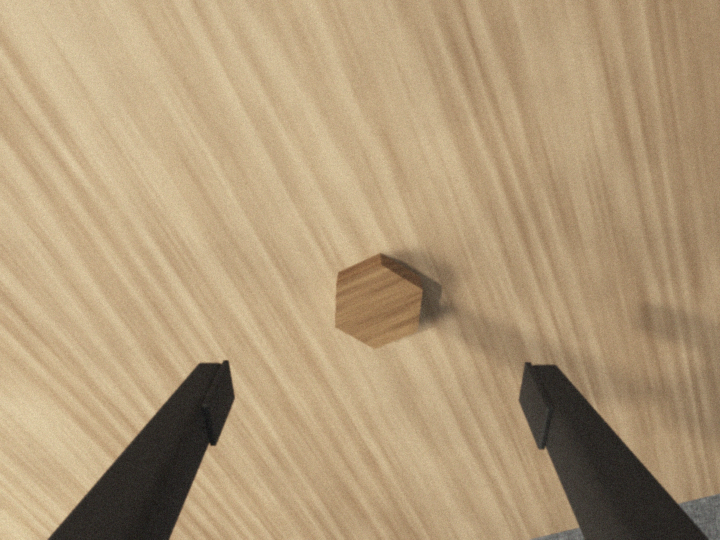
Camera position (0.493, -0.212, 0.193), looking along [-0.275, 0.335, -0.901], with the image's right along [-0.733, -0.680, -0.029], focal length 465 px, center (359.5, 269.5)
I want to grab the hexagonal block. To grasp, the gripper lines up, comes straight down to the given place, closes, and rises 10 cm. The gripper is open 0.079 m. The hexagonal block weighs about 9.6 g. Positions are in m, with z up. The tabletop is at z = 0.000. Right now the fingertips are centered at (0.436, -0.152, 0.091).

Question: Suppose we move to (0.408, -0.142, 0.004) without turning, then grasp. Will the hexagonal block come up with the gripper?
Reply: Yes

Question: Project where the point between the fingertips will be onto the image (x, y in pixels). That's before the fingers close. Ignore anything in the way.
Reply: (404, 305)

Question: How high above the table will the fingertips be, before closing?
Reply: 0.004 m

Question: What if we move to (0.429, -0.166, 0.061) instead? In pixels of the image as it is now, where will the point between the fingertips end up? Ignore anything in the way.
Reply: (421, 309)

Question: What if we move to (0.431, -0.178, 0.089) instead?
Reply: (454, 328)
